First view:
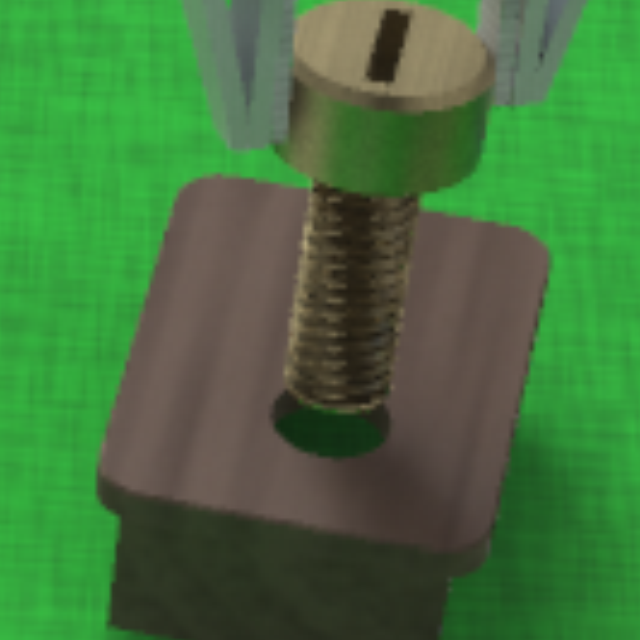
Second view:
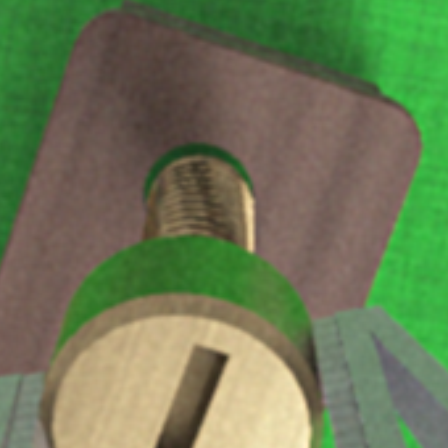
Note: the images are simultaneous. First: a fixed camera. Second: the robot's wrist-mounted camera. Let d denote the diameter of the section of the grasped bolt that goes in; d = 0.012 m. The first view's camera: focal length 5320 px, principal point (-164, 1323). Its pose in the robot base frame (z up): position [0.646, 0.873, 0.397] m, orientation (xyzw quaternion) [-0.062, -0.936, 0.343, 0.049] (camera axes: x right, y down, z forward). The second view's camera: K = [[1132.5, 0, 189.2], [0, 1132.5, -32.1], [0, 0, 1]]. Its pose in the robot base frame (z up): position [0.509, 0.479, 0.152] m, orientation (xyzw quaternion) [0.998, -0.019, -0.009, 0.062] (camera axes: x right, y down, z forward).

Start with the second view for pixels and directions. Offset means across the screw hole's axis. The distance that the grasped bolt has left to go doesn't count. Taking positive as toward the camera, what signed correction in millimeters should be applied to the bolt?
-1.2 mm

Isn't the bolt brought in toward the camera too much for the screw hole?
Yes

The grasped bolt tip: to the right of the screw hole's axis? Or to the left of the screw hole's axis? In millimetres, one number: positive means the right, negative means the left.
+0.3

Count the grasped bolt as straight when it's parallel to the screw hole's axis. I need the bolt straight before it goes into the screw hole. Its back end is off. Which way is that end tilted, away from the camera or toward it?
Away from the camera.

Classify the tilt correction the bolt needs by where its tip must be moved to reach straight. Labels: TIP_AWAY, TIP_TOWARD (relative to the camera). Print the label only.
TIP_AWAY
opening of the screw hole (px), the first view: (331, 418)
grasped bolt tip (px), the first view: (336, 386)
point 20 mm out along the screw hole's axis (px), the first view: (353, 272)
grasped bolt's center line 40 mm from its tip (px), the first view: (387, 56)
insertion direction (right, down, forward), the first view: [-0.05, 0.65, 0.76]
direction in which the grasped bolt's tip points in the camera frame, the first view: [-0.07, 0.74, 0.67]
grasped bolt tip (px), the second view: (200, 201)
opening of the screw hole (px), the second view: (198, 196)
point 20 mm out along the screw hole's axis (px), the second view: (196, 259)
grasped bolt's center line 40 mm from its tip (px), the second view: (181, 421)
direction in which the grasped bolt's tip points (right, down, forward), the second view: [0.05, -0.24, 0.97]
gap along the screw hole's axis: 5.5 mm
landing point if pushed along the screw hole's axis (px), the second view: (200, 186)
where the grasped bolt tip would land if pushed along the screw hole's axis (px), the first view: (330, 426)
